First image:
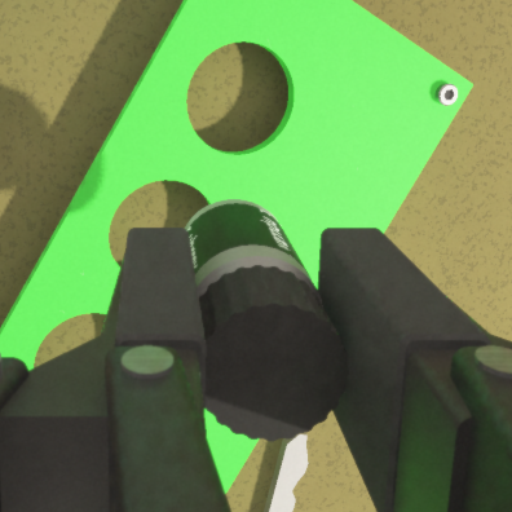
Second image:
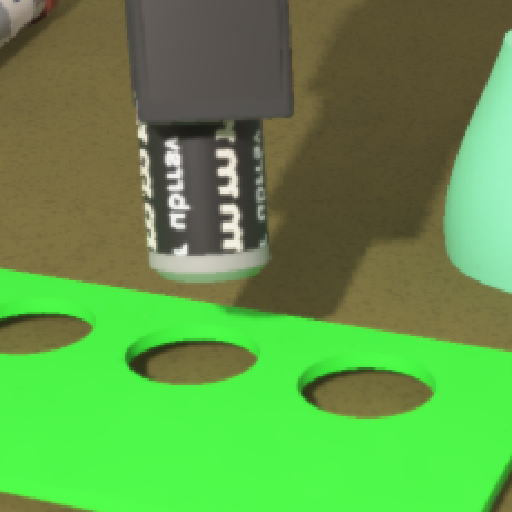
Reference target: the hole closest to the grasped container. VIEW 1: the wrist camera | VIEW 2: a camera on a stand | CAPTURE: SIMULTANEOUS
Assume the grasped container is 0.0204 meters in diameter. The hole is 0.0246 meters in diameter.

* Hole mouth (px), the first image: x=164, y=234
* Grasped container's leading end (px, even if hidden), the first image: x=231, y=246
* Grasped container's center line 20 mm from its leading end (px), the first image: x=245, y=291
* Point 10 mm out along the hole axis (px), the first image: x=175, y=250
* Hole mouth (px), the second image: x=192, y=353
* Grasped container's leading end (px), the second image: x=211, y=273
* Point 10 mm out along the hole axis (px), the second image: x=189, y=303
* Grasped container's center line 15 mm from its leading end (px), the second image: x=204, y=183
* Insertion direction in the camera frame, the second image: [-0.01, 0.84, 0.55]
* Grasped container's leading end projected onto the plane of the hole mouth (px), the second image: x=217, y=373
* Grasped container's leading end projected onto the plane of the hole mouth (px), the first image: x=201, y=215
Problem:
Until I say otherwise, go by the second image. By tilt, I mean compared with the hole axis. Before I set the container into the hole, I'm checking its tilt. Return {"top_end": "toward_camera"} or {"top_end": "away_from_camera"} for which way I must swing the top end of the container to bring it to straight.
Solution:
{"top_end": "toward_camera"}
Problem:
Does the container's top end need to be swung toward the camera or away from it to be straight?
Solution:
The top end needs to be swung toward the camera.
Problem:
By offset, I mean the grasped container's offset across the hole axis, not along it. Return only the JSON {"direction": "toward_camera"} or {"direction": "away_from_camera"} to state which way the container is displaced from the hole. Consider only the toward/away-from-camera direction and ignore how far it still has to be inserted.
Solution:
{"direction": "toward_camera"}
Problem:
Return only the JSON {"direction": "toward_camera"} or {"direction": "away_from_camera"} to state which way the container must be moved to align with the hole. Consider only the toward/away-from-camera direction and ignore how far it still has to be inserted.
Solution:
{"direction": "away_from_camera"}
